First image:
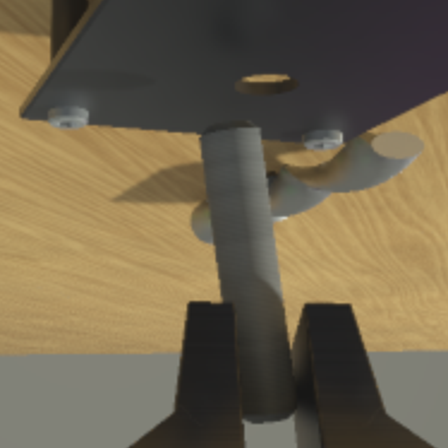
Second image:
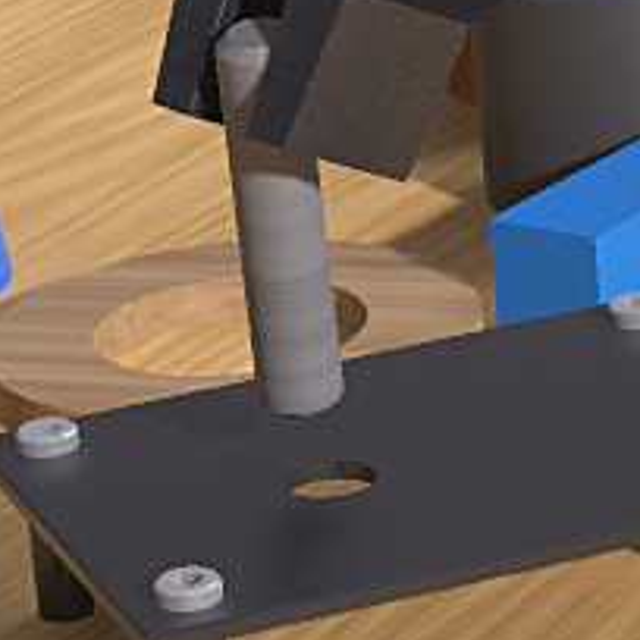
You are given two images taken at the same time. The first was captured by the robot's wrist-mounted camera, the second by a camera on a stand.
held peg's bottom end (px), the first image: (227, 124)
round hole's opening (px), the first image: (265, 85)
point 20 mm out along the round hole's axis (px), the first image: (268, 250)
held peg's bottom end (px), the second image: (301, 402)
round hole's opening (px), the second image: (330, 478)
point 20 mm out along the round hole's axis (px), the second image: (308, 251)
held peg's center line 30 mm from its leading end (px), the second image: (264, 87)
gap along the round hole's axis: 5 mm
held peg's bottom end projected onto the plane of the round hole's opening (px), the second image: (307, 460)
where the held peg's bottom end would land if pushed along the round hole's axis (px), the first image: (227, 82)
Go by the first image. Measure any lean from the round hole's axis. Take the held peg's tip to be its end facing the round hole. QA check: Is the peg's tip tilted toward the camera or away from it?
The tip is tilted 8° toward the camera.
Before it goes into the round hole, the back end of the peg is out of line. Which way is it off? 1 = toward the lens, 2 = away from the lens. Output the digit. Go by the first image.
2
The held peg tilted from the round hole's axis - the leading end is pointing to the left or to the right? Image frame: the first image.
left
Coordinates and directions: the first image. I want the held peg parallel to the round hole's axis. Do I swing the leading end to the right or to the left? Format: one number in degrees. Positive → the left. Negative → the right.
-7
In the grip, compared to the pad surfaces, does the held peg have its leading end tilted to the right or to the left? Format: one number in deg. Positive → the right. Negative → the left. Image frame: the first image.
-8
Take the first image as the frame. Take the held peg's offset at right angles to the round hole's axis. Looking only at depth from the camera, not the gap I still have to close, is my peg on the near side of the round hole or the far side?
It's on the near side.
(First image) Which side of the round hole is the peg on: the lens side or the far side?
the lens side
